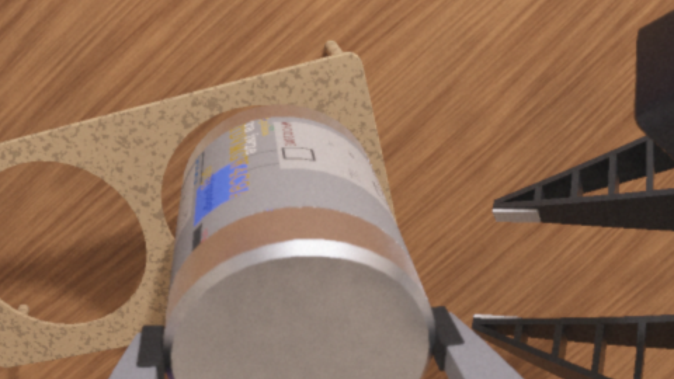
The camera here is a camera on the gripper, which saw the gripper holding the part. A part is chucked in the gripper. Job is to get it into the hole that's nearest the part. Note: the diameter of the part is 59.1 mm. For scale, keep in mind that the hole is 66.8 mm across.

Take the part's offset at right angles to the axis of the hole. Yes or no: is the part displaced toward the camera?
Yes
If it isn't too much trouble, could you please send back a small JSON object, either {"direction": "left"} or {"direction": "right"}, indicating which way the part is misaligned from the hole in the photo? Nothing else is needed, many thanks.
{"direction": "right"}
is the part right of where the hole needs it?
yes
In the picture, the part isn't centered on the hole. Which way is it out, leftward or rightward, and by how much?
Rightward, 6.3 mm
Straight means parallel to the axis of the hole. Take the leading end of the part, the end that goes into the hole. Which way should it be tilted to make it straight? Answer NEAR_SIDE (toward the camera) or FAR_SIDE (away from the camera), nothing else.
FAR_SIDE
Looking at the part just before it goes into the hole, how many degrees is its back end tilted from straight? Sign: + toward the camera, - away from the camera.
-3.5°
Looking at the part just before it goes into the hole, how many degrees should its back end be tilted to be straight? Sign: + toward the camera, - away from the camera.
+3.5°
